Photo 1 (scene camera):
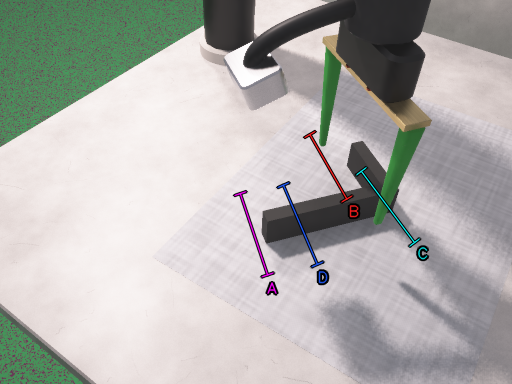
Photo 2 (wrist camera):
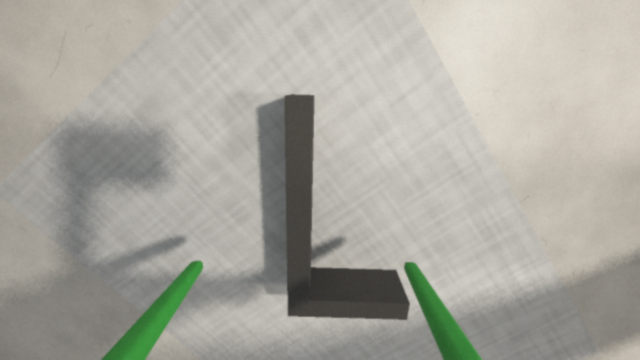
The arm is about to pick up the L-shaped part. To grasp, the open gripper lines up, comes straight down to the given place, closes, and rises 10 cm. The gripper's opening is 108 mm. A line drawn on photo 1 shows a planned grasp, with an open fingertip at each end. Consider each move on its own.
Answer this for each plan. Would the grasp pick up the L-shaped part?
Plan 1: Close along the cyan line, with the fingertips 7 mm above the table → No.
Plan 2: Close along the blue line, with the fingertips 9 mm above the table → Yes.
